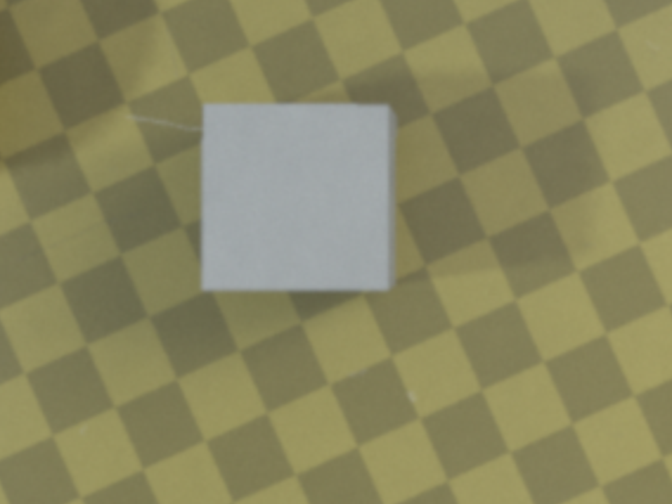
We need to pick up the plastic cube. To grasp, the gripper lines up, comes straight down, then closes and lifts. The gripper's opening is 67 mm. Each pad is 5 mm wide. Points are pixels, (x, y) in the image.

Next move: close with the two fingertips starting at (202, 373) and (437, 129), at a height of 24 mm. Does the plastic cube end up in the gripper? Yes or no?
No
